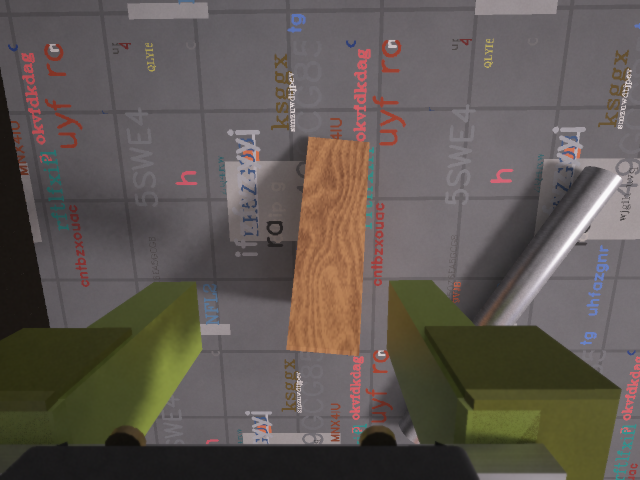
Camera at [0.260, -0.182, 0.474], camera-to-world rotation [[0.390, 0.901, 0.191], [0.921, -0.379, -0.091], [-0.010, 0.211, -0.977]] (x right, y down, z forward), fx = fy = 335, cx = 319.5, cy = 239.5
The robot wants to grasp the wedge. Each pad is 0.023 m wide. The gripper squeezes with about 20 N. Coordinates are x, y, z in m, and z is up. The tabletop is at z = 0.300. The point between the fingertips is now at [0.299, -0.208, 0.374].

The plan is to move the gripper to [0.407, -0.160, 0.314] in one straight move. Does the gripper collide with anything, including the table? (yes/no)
yes

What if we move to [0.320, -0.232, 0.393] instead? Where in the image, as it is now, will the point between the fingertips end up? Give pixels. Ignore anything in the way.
[241, 437]

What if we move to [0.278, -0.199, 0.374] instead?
[292, 245]

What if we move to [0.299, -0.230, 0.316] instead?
[264, 279]

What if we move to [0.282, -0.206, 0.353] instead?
[286, 250]
